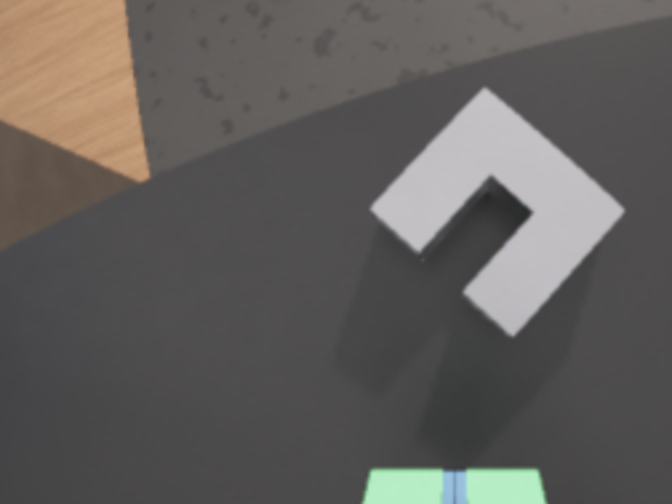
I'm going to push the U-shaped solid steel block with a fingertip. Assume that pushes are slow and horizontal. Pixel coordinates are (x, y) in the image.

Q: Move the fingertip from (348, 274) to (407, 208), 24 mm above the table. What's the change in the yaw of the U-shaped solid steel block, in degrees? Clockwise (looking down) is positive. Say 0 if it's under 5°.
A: 19
